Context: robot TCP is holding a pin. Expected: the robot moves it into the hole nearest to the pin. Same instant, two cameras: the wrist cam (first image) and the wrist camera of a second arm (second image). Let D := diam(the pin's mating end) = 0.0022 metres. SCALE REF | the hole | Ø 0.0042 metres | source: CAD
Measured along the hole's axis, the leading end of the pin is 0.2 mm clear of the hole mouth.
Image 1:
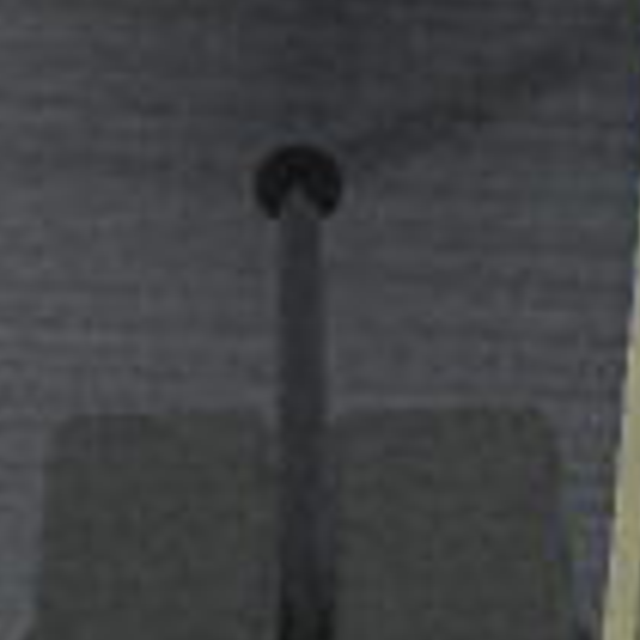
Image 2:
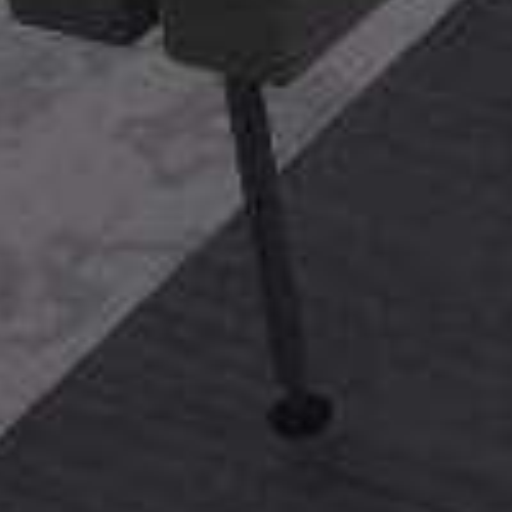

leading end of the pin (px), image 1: (298, 187)
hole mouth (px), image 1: (298, 186)
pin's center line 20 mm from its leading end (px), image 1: (301, 432)
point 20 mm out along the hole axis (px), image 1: (290, 383)
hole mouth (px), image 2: (300, 415)
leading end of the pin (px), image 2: (299, 413)
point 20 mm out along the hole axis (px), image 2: (241, 172)
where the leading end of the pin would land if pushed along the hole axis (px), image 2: (300, 415)
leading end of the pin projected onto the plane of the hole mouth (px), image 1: (298, 186)
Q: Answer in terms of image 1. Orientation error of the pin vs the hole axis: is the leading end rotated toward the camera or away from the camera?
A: toward
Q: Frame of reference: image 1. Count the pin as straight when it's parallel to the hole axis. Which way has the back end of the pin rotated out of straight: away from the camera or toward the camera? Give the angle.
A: Away from the camera, 6°
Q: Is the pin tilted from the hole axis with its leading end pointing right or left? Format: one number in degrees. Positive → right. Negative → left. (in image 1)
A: -2
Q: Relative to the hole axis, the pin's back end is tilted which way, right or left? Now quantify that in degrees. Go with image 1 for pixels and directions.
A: right, 2°
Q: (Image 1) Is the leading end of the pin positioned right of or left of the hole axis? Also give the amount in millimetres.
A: 0 mm
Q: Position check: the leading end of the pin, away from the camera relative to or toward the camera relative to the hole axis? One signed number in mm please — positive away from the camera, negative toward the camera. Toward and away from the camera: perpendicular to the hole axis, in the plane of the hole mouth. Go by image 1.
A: 0
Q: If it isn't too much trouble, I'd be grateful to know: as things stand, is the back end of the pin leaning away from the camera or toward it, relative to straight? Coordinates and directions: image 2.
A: Away
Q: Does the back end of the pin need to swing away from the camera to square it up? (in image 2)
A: No
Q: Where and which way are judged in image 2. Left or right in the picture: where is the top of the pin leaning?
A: Right
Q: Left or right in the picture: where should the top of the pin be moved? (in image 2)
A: Left
